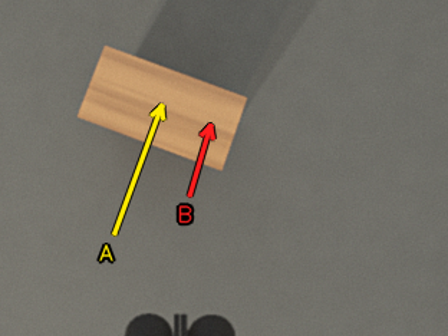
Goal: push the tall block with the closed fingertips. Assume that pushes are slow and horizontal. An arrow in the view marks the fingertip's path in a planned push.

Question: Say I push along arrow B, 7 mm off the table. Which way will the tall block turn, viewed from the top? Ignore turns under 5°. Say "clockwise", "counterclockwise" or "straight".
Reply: counterclockwise
